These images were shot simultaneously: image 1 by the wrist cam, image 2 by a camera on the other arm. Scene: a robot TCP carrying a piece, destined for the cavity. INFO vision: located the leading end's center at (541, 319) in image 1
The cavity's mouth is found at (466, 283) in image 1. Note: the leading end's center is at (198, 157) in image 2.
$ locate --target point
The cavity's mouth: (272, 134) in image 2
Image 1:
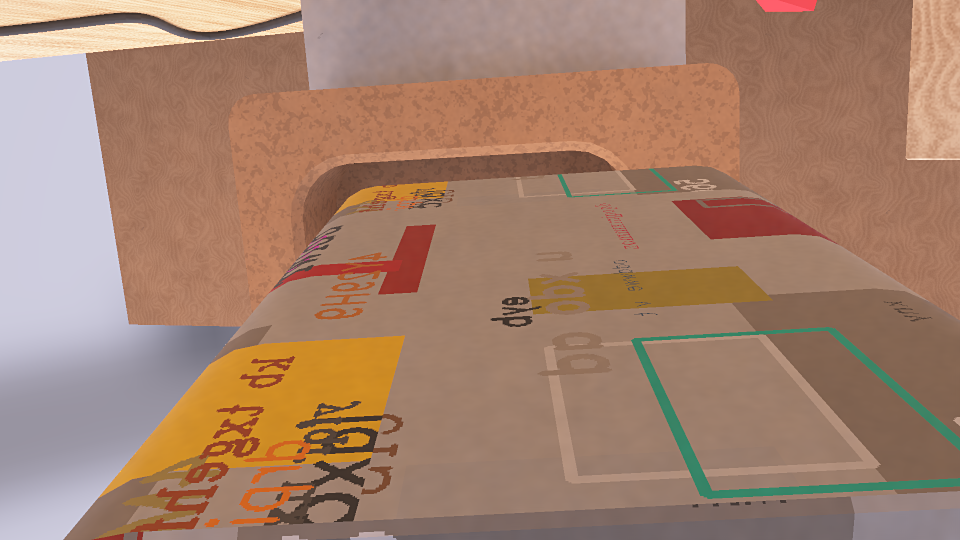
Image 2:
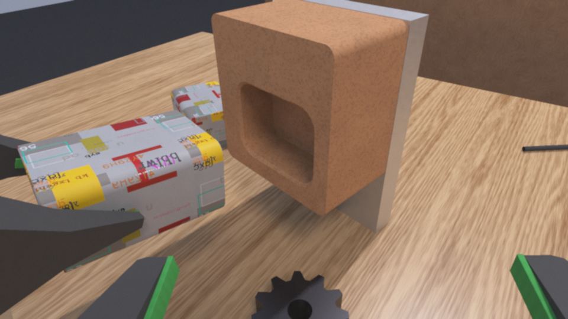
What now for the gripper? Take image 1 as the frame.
Swing the piece's back end 4° left and 5° up in the image, pivoting on its leading end. Shift the piece 13 mm left and 4 mm down in the image. Then guide it straight in.
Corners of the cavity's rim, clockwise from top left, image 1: (294, 167), (628, 147), (634, 397), (320, 406)
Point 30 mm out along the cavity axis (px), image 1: (445, 334)
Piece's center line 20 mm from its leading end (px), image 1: (553, 390)
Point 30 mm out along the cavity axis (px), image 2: (224, 156)
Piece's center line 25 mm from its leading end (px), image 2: (147, 173)
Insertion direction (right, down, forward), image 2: [0.74, -0.39, 0.55]
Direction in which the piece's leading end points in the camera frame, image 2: [0.77, -0.29, 0.56]
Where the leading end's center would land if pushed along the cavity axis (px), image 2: (257, 130)
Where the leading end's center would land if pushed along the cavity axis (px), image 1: (542, 261)
